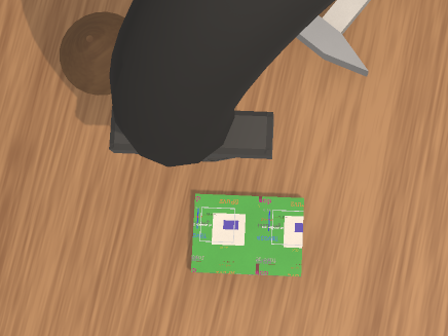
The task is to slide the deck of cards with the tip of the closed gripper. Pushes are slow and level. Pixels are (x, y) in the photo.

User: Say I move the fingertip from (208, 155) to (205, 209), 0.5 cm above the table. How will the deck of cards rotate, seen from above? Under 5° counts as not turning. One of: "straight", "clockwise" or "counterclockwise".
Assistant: counterclockwise
